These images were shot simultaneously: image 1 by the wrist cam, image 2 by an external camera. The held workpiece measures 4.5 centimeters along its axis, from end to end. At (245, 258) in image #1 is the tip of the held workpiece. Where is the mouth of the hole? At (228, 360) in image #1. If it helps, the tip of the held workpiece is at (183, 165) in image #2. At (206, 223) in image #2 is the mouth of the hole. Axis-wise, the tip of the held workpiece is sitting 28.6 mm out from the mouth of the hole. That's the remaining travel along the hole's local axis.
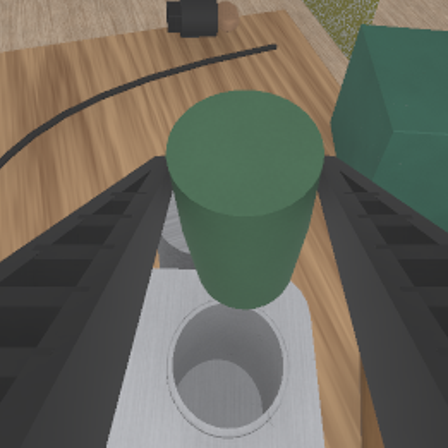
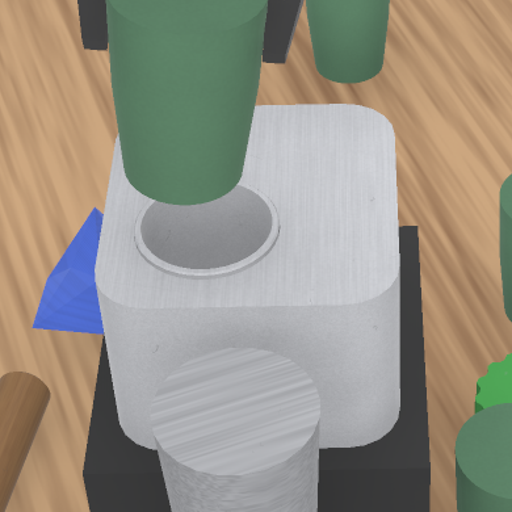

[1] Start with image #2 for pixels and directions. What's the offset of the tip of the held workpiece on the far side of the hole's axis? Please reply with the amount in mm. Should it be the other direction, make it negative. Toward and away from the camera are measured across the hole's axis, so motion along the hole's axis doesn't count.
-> -13.3

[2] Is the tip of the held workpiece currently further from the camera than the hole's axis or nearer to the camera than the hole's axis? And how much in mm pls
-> Nearer, 13.3 mm

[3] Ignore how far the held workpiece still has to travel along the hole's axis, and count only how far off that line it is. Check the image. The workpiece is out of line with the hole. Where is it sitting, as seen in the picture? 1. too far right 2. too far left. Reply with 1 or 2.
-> 2

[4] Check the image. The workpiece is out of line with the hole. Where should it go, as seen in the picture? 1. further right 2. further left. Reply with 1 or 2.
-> 1
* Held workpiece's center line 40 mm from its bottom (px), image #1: (245, 160)
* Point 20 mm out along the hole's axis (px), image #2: (199, 155)
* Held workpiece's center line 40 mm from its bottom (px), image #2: (187, 7)
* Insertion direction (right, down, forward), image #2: [0.02, 0.75, 0.66]
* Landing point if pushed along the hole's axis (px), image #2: (195, 265)
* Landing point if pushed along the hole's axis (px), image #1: (234, 307)

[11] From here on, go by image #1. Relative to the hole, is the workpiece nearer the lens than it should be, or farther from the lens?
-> Farther

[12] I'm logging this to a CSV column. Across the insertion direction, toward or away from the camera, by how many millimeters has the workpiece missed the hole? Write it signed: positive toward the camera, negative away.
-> -13.7
